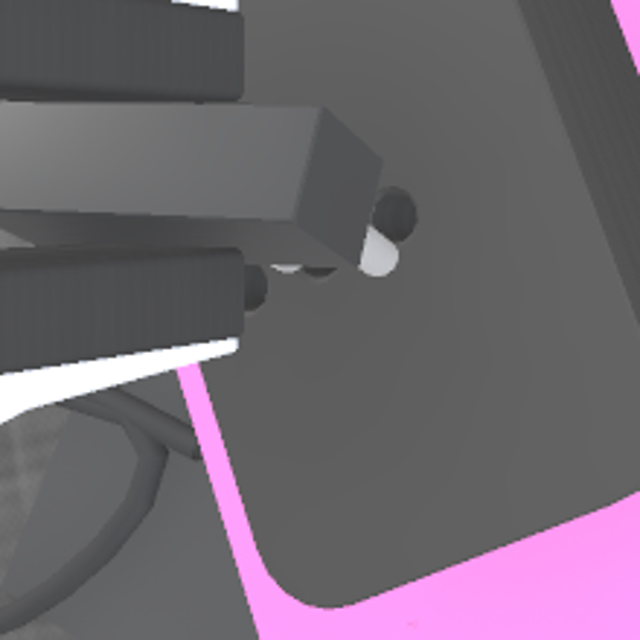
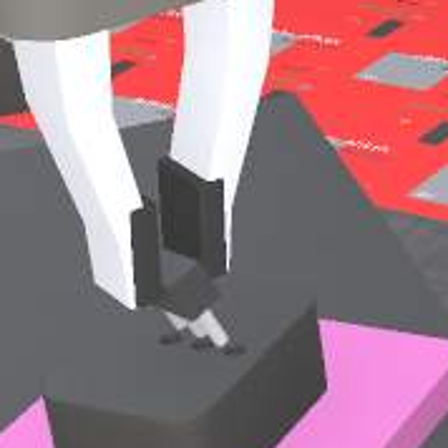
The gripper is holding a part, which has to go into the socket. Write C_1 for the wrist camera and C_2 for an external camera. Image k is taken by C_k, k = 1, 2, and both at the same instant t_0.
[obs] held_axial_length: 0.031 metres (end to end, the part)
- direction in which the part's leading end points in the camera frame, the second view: [0.38, 0.73, 0.57]
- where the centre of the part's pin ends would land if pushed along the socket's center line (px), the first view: x=313, y=254
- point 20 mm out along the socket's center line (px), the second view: x=193, y=291
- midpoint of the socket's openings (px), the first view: x=316, y=253
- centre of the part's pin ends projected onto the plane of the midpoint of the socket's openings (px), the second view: x=203, y=344
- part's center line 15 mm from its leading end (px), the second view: x=178, y=299
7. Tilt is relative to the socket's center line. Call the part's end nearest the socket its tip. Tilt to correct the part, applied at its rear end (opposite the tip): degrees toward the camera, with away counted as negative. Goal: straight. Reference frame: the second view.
-3.7°
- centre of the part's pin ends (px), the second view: x=201, y=332
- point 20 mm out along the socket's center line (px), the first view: x=203, y=255
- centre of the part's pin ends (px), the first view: x=291, y=254
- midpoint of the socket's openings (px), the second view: x=202, y=344
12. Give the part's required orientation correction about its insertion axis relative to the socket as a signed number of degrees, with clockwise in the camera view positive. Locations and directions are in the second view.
-23.4°
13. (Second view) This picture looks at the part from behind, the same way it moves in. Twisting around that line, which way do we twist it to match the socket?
Counterclockwise.
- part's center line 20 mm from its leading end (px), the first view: x=202, y=197
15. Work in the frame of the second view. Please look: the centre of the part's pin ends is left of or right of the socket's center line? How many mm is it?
right, 0.3 mm
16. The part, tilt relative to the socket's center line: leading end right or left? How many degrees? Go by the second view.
right, 20.9°
